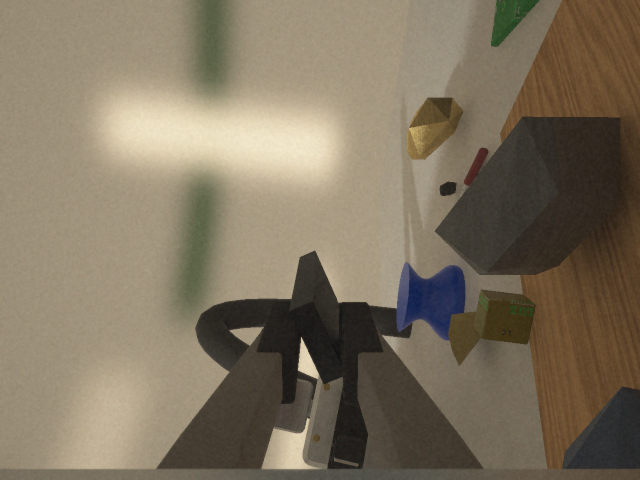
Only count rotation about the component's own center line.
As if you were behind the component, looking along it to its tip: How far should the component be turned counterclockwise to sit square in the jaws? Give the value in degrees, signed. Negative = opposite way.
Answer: -23.7

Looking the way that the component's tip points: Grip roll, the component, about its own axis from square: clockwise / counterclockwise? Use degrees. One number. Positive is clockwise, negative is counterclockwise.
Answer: -23.7

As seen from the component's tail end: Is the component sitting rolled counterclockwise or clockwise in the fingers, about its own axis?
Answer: Counterclockwise

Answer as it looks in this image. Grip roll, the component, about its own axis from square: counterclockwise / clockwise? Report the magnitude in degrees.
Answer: Counterclockwise, 23.7 degrees
